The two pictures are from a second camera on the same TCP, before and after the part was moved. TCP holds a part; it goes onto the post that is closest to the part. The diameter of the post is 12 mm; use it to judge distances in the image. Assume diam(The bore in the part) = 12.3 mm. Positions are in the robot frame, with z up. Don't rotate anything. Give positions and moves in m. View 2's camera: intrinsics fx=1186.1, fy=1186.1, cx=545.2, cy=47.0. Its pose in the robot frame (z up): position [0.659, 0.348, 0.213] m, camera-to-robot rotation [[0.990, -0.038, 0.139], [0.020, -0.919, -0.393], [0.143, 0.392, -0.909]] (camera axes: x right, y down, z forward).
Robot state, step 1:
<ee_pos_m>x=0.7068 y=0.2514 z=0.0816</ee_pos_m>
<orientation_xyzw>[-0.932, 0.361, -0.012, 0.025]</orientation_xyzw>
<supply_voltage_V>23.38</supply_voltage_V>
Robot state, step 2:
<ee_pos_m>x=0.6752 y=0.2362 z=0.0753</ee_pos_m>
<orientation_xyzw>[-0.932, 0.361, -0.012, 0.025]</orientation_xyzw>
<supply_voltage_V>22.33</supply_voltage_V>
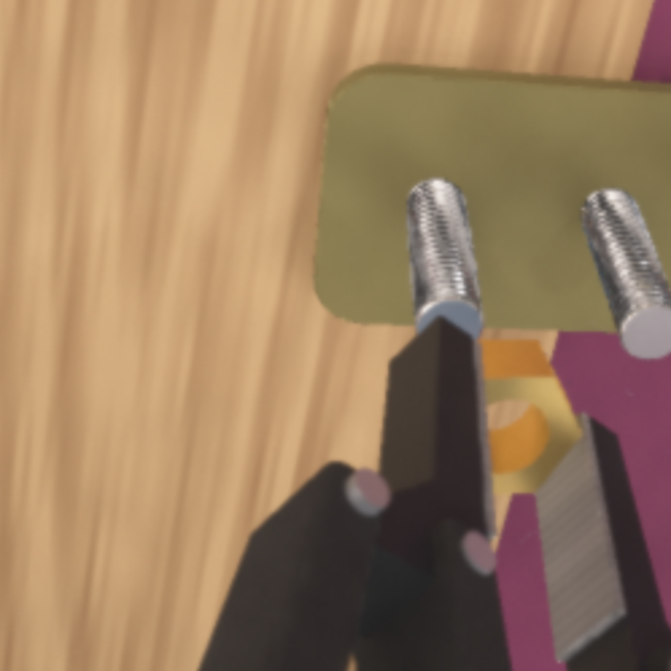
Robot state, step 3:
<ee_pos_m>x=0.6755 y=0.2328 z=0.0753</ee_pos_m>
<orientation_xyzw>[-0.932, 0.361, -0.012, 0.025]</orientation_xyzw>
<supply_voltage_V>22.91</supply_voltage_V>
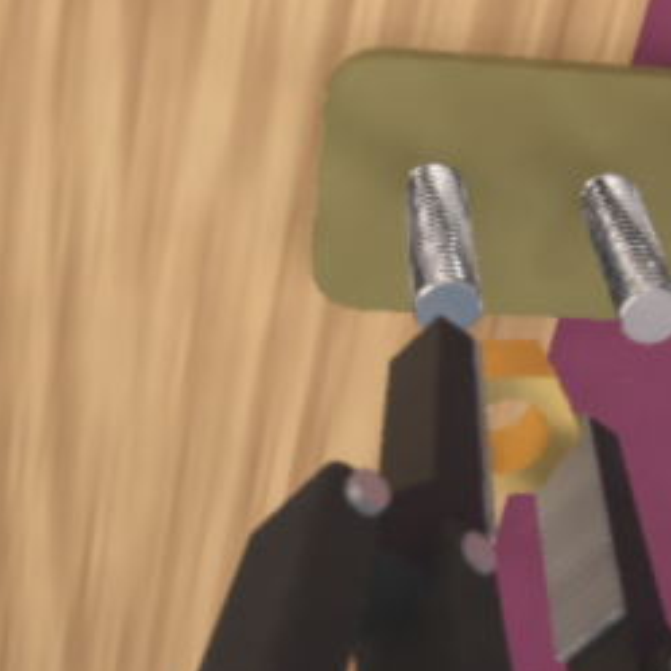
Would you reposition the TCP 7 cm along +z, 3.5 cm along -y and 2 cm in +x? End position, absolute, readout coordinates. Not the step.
x=0.6955 y=0.1978 z=0.1453
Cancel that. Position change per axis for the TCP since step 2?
x=0.0003 y=-0.0034 z=0.0000
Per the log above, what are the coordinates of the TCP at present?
x=0.6755 y=0.2328 z=0.0753
